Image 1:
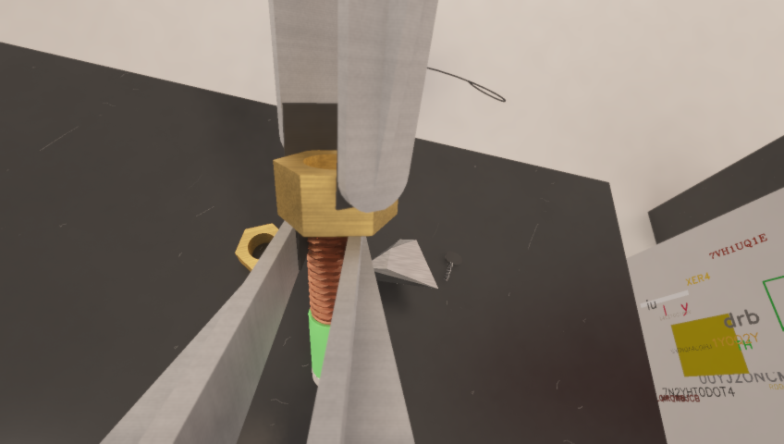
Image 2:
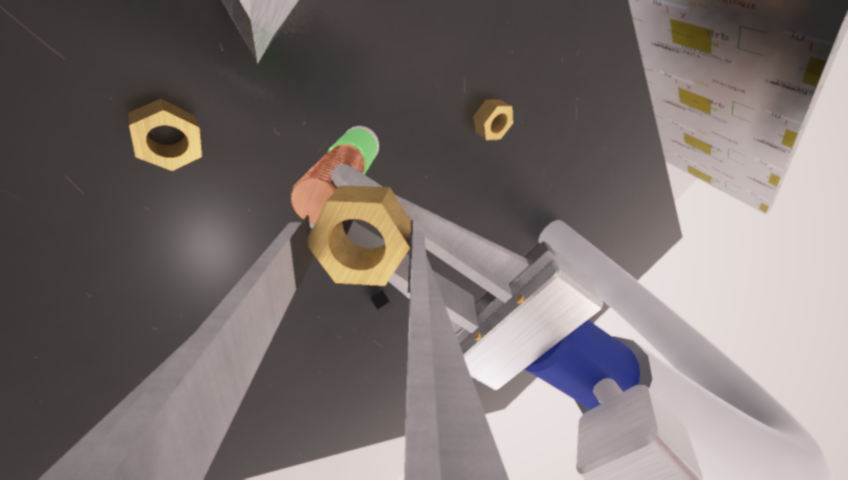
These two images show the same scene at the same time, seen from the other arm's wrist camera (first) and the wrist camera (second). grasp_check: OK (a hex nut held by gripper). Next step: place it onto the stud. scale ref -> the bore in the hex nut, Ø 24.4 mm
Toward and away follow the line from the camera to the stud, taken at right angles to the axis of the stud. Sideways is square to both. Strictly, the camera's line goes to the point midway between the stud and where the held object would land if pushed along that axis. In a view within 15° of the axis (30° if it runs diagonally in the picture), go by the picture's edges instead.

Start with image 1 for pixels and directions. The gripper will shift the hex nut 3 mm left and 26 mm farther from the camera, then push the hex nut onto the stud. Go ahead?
Not yet. Tilt the hex nut's rear end 3 deg closer to the camera, pivoting on its leading end. Then make that move, and push it straight on.
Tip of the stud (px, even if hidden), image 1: [330, 197]
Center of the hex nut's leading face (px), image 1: [339, 214]
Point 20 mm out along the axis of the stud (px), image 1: [328, 153]
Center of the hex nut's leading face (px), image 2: [367, 225]
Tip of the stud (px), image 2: [315, 202]
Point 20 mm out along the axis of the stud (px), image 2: [300, 221]
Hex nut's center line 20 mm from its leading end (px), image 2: [357, 245]
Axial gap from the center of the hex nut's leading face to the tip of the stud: 3 mm
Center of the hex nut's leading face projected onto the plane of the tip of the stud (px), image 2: [369, 222]
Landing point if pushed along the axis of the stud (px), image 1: [339, 222]
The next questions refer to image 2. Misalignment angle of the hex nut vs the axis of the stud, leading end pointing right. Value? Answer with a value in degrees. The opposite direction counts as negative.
3
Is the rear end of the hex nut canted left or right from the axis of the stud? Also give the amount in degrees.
Left, 3 deg
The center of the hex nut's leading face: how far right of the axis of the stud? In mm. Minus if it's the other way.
26
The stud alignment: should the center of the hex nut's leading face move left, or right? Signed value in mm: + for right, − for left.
-26
